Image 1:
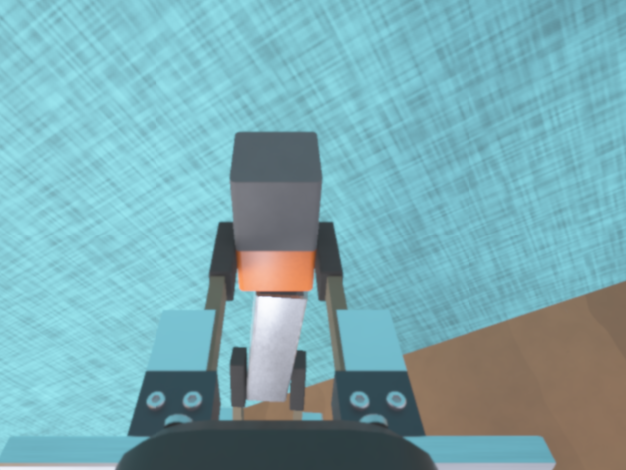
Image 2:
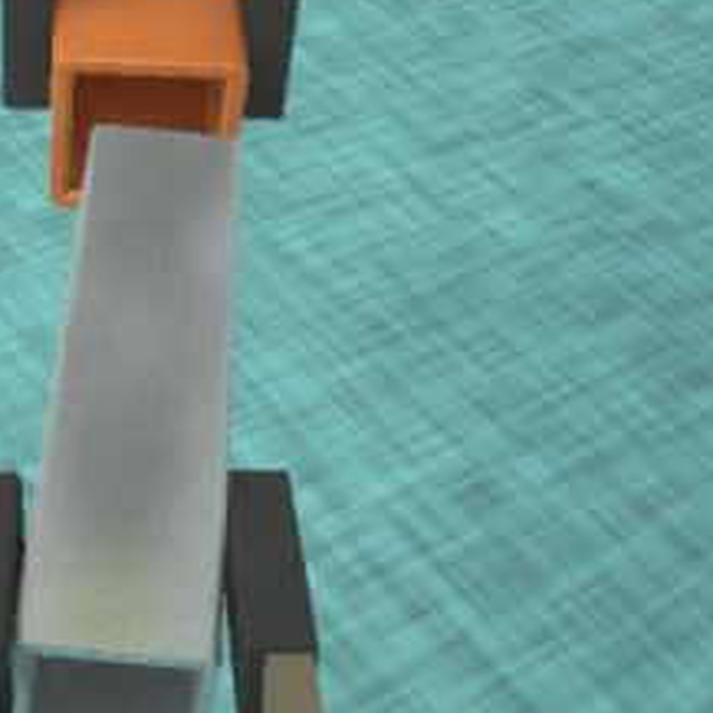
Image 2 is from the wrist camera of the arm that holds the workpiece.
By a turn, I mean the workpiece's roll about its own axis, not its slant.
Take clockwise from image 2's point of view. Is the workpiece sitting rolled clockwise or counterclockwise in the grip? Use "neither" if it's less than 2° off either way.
clockwise
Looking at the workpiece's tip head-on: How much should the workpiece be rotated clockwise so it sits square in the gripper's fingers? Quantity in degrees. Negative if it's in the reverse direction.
+4
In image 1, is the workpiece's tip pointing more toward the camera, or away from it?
toward
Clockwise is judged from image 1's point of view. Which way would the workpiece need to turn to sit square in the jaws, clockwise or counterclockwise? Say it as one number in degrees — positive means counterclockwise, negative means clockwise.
-4
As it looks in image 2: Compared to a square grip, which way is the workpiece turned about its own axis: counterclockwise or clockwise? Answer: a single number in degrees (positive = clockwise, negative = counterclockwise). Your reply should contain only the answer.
+4
